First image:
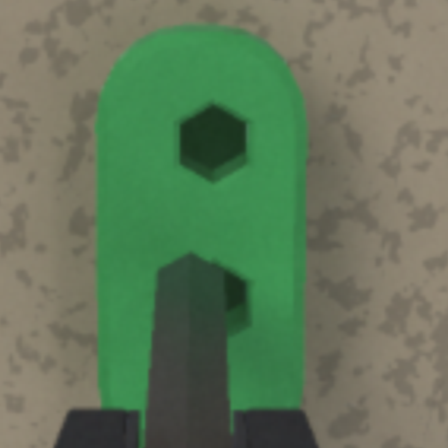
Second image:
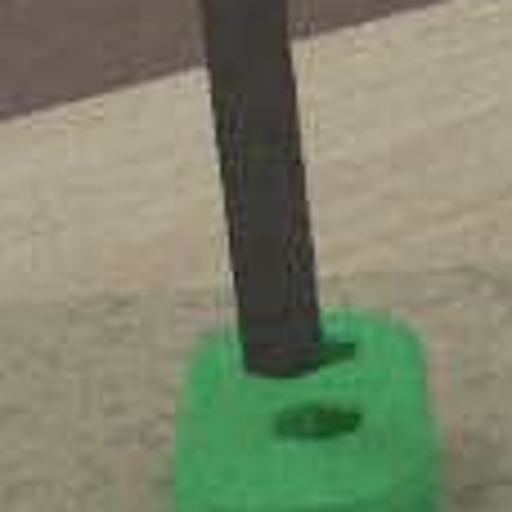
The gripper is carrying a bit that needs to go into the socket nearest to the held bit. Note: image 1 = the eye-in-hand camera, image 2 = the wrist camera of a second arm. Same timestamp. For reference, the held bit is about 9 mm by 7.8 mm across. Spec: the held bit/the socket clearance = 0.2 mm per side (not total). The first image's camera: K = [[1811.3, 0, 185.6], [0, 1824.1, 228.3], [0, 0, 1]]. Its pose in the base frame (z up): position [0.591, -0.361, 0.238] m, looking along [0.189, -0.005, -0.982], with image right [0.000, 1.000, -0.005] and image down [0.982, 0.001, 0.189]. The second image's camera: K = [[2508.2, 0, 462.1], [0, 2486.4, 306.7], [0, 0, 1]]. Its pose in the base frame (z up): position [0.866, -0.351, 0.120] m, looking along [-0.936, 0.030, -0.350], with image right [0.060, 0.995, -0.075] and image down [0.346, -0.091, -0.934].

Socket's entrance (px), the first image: (213, 302)
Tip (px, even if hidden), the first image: (190, 287)
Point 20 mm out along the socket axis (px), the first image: (215, 344)
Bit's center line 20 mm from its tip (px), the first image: (189, 342)
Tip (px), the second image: (285, 363)
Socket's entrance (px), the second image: (318, 420)
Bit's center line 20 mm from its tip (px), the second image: (263, 174)
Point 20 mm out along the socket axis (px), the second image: (298, 226)
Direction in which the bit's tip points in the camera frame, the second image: [0.07, 0.91, 0.42]
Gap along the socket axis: 5.0 mm
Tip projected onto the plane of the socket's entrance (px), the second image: (290, 411)
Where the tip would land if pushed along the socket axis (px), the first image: (190, 278)

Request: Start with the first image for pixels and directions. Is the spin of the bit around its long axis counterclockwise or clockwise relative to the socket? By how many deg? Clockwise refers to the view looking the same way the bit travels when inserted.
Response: 0°

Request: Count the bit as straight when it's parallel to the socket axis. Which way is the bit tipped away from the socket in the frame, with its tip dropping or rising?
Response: rising

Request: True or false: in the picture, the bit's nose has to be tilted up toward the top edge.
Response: False

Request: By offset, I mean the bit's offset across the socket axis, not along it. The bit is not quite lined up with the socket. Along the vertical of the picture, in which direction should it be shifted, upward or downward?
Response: Downward

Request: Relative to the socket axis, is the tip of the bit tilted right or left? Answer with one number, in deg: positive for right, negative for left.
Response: 0

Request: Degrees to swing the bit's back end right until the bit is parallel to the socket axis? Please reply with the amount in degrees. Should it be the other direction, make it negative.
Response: 0
